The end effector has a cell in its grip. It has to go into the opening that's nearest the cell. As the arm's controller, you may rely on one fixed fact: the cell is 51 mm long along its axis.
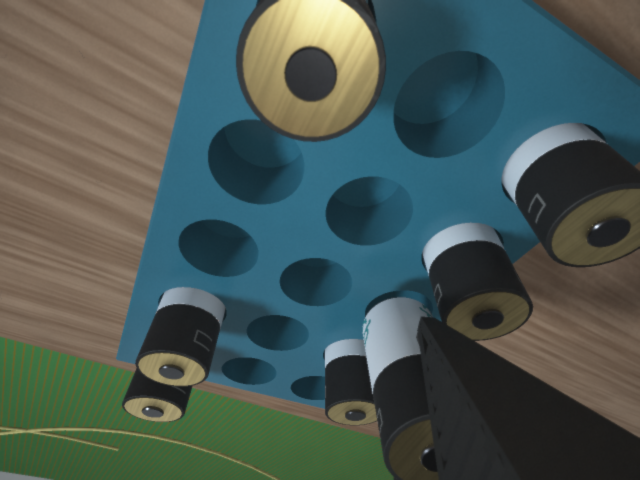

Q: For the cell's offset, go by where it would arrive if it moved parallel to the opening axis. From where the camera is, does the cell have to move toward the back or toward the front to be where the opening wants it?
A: back
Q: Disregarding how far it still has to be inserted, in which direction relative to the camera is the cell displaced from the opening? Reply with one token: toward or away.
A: toward
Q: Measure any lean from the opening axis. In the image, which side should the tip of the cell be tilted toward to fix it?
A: Right
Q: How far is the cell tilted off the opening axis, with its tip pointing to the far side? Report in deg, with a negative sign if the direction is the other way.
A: 19
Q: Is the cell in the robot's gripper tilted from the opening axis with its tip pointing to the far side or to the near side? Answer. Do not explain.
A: Far side
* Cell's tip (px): (398, 327)
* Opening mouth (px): (398, 312)
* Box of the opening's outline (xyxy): [365, 290, 432, 331]
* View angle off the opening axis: 54 degrees
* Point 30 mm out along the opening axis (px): (410, 380)
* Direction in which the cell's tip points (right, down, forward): [0.00, -0.38, 0.92]
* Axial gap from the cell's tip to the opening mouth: 16.1 mm
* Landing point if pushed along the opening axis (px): (392, 293)
